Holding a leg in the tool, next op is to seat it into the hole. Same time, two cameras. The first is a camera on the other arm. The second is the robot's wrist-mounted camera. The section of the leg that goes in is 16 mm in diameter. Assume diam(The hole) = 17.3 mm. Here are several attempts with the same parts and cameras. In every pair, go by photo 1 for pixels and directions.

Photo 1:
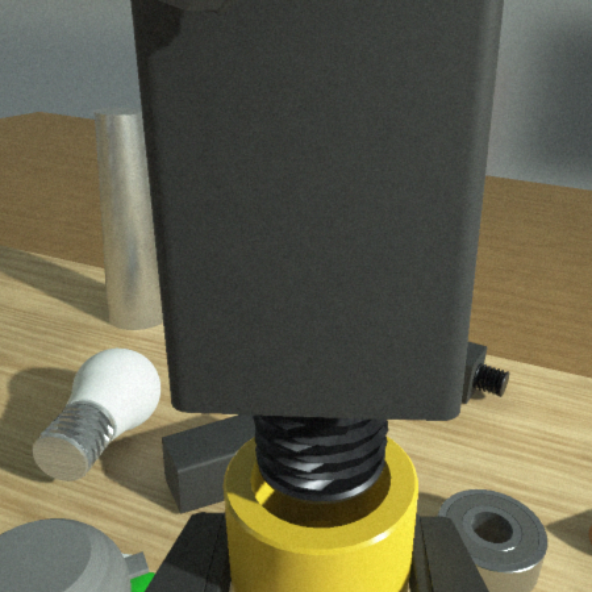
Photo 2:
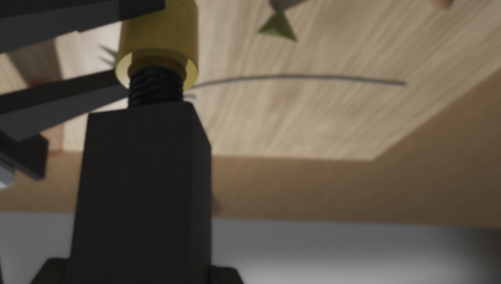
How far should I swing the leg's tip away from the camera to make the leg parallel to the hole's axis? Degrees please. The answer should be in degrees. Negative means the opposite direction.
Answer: 0
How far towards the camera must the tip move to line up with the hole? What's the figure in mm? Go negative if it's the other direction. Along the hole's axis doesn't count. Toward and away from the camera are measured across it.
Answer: 0.0
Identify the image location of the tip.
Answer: (321, 460)

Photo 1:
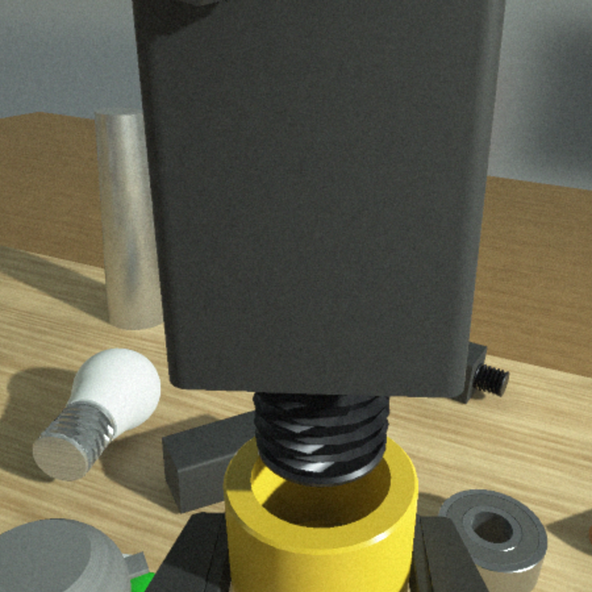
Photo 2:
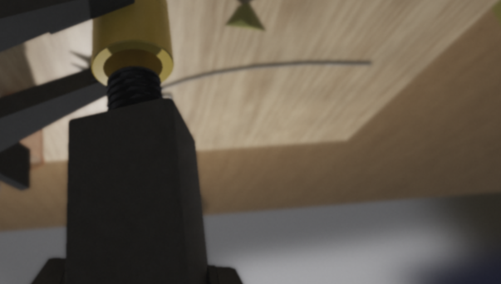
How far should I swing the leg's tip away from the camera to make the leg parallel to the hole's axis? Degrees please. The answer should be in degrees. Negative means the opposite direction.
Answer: 0
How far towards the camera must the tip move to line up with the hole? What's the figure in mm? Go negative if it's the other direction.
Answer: +0.1
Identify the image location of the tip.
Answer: (321, 444)

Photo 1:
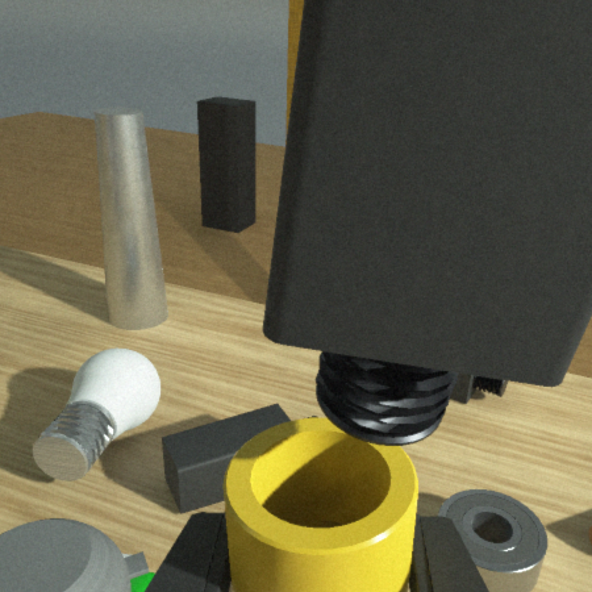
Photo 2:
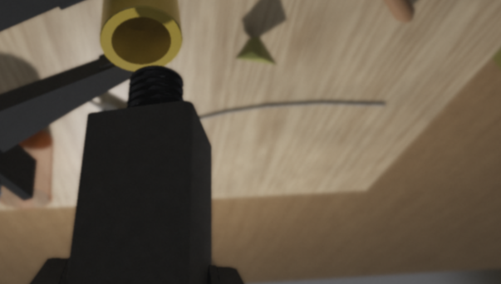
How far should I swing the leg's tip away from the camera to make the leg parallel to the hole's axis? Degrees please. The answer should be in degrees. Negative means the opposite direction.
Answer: -8
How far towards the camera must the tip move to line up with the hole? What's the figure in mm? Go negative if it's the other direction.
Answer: +2.0
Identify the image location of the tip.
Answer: (379, 399)

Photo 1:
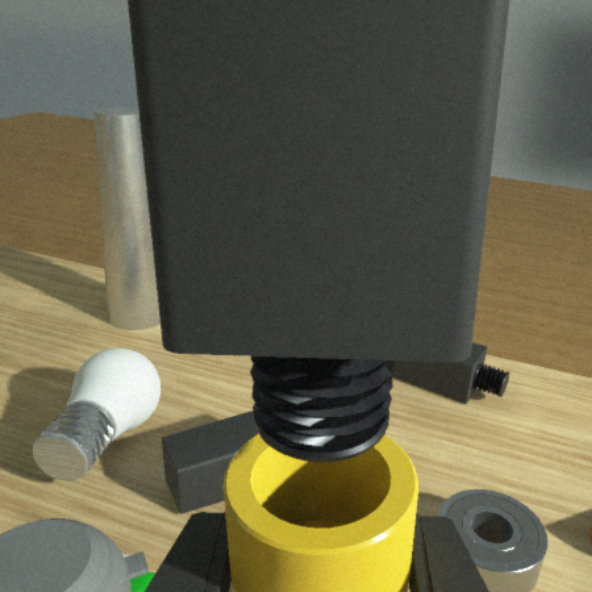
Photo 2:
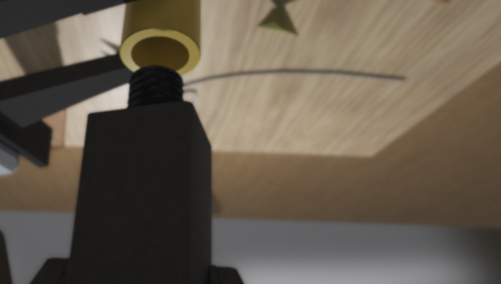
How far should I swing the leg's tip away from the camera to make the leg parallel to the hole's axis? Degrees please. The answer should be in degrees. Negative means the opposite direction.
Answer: 0
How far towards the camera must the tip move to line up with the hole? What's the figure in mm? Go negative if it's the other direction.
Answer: -0.7
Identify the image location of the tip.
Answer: (322, 420)

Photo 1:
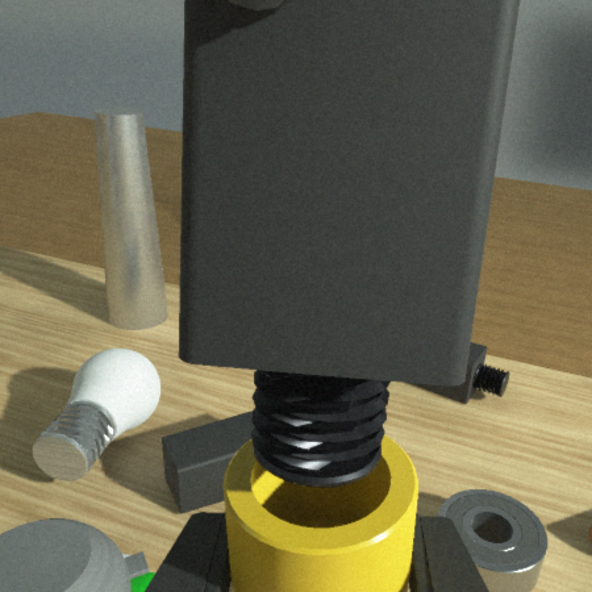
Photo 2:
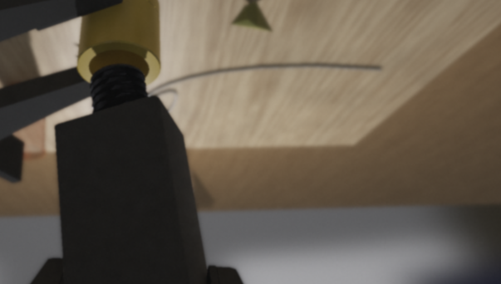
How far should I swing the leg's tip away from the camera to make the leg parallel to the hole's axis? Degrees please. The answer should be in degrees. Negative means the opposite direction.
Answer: +7
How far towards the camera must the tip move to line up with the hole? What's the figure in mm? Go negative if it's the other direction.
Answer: -0.1
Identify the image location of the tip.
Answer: (316, 450)

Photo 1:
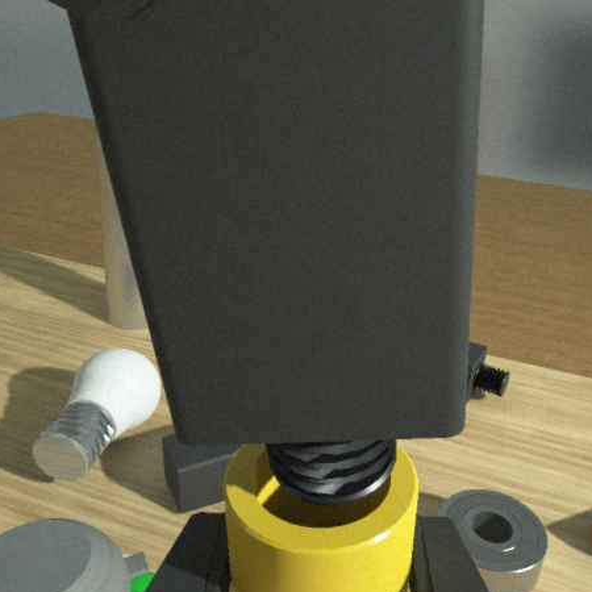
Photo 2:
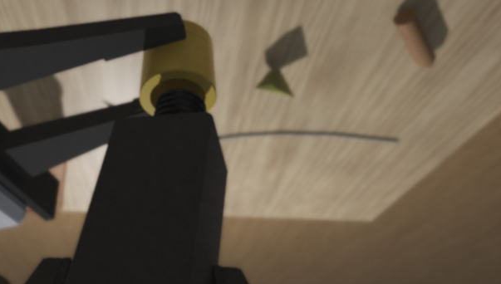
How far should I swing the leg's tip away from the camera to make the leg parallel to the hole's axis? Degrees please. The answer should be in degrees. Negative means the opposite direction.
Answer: -7
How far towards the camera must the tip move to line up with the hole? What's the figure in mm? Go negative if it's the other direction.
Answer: +0.8
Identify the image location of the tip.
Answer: (333, 457)
